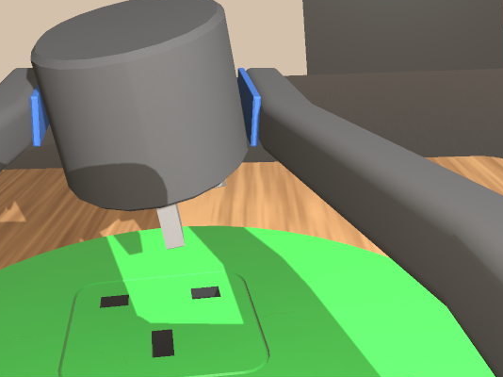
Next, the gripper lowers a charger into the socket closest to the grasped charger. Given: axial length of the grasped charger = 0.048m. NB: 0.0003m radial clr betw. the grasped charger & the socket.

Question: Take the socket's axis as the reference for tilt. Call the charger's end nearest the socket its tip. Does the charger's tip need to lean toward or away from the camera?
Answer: It needs to lean toward the camera.
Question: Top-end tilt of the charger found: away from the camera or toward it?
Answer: The top end is tilted 11° toward the camera.
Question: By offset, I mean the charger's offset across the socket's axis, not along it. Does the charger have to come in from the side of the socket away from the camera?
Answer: Yes
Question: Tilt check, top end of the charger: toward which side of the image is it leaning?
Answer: Left
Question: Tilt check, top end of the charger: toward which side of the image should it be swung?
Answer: Right
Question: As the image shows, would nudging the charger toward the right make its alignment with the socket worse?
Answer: Yes
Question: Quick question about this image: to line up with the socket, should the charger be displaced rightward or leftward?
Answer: It should be displaced leftward.
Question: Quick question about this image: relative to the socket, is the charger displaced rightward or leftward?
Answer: It's displaced rightward.
